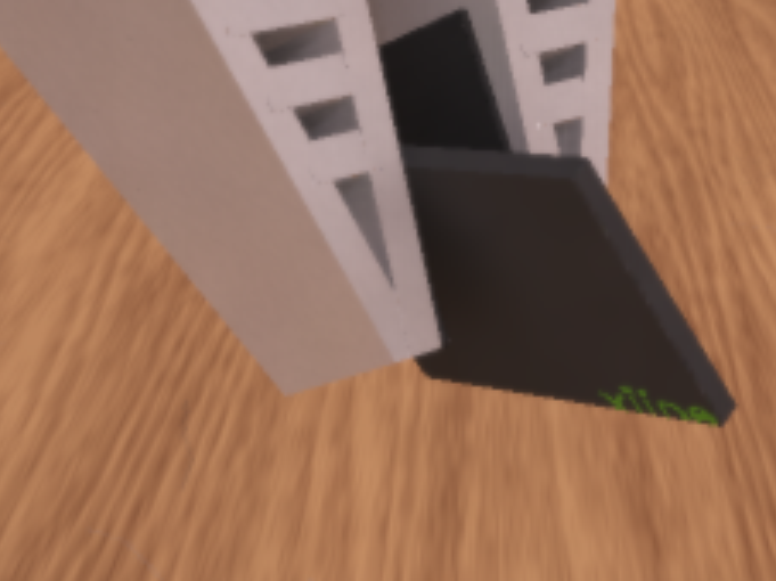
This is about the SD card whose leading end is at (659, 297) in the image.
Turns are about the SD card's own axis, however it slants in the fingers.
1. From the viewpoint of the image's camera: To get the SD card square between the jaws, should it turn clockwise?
yes

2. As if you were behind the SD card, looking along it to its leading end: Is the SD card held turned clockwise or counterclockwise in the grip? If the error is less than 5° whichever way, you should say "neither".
clockwise

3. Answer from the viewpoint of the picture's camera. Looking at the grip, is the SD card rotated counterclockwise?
yes
